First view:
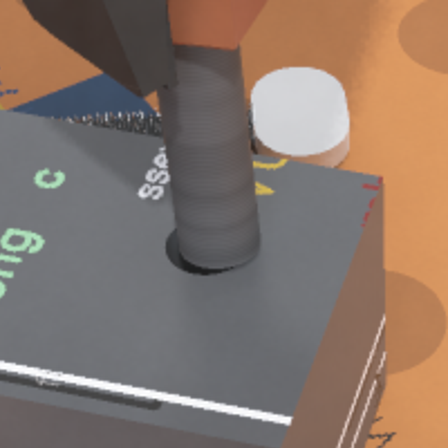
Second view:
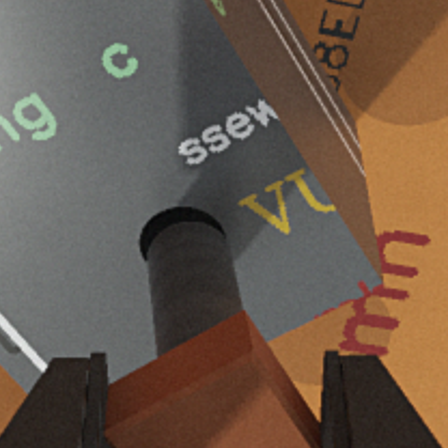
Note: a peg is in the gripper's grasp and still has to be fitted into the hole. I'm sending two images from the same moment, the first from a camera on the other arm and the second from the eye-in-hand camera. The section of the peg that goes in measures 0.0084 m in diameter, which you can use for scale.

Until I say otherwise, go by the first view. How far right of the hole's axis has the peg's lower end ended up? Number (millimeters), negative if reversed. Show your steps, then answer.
Leading end at (220, 244), hole at (207, 245)
Gap along the axis ≈ 0.7 mm
Pushed straight in, it lands at (220, 249)
Its miss has a component of 13.0 px right
Scale that way ≈ 9.77 px/mm
Offset = 13.0 / 9.77 = 1.3 mm
So: 1.3
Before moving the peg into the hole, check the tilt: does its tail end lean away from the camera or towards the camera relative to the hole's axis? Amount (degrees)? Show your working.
Leading end at (220, 244)
20 mm back along its center line: (198, 68)
If it were straight, that would be at (202, 86)
The difference has a component of 20.1 px away from the camera
At about 6.85 px/mm, that's 20.1 / 6.85 = 2.9 mm
Its tail end leans asin(2.9 / 20) = 8° that way, so its leading end points towards the camera
So: 8° away
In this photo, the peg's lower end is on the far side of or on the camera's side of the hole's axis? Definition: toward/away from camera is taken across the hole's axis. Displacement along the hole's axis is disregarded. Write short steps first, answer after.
The first view: leading end at (220, 244), hole at (207, 245)
The second view: leading end at (189, 260), hole at (183, 244)
Let g be the gap along the axis, d the offset away from the first view's camera, and s the offset to the right in the first view
s ≈ 1.3 mm
In the first view it looks 0.0 mm out along the axis: 0.73 g + 0.68 d = 0.0
In the second view it looks 1.6 mm out along the axis: 0.56 g - 0.68 d + 0.48 s = 1.6
Solving: g = 0.8 mm, d = -0.8 mm
So: Camera's side
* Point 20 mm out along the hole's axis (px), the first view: (188, 88)
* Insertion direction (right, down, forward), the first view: [-0.03, 0.58, 0.81]
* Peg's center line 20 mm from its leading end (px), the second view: (206, 367)
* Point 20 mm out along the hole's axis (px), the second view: (181, 373)
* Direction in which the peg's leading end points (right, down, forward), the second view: [-0.09, -0.60, 0.80]
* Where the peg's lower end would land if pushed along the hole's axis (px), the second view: (189, 256)
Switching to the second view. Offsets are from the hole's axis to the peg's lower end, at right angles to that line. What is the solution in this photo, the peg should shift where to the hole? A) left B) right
A
